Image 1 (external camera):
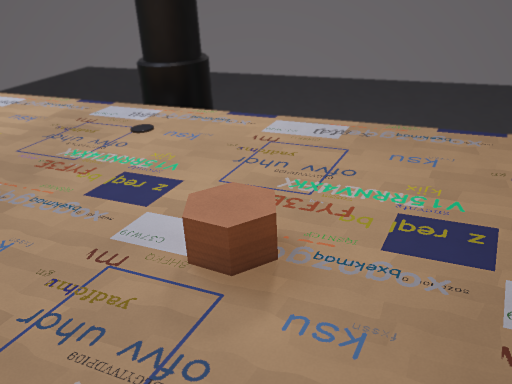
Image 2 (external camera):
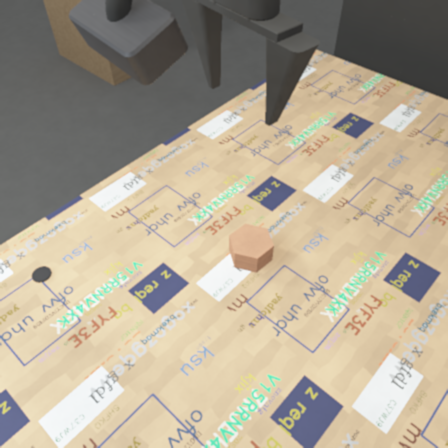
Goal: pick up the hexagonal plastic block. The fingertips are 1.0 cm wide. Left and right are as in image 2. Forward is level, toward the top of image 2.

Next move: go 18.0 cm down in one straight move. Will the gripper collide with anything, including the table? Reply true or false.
true
